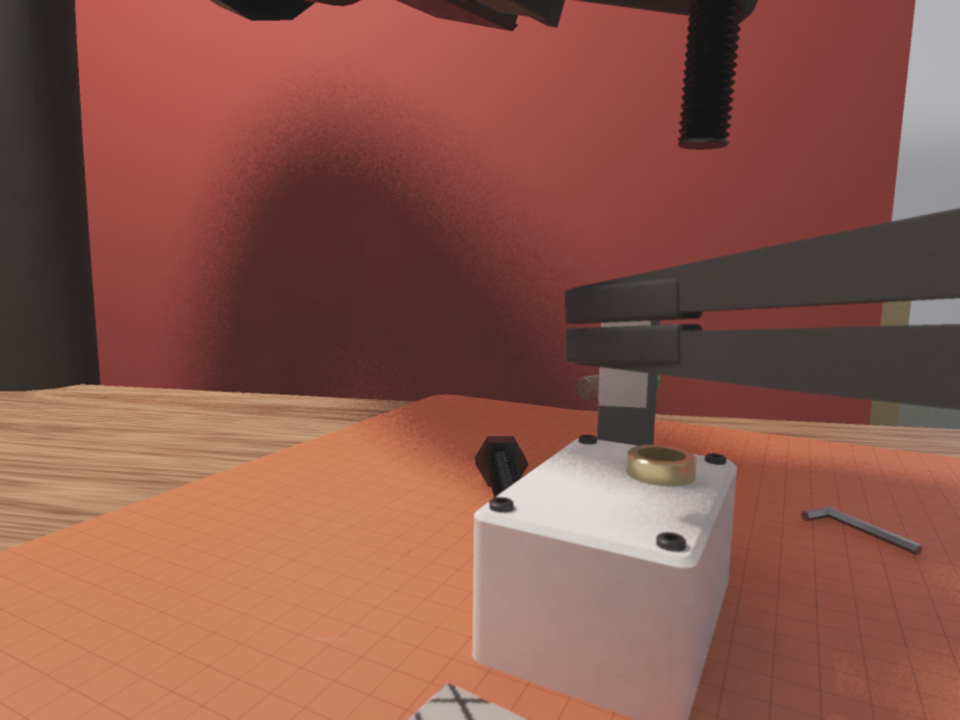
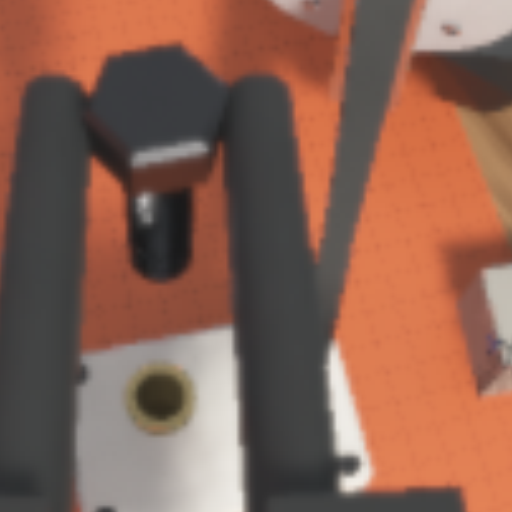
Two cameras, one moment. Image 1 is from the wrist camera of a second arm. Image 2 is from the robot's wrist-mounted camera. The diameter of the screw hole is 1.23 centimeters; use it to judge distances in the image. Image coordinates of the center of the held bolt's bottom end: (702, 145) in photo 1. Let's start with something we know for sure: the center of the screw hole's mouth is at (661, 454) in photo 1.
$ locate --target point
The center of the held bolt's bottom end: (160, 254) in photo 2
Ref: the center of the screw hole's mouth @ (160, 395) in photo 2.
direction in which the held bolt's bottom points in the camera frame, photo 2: [0.01, 0.54, 0.84]
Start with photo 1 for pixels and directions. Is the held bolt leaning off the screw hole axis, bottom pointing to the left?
yes
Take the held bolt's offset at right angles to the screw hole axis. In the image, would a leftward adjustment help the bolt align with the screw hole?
Yes
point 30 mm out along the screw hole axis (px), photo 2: (160, 360)
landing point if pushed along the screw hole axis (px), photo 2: (160, 373)
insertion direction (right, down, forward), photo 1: [-0.01, 0.99, 0.15]
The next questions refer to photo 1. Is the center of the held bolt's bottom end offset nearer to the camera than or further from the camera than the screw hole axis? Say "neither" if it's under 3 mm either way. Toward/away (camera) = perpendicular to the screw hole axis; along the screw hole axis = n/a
neither
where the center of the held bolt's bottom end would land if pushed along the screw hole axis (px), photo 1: (682, 458)
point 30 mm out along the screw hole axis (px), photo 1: (668, 340)
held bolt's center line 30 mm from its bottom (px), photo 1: (715, 10)
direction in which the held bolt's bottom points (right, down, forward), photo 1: [-0.04, 0.99, 0.15]
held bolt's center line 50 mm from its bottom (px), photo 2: (156, 113)
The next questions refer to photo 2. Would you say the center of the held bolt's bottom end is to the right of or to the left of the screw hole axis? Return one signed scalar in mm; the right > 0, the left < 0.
-0.1
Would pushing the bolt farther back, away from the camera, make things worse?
Yes
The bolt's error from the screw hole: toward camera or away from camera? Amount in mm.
Away from camera, 5.8 mm.
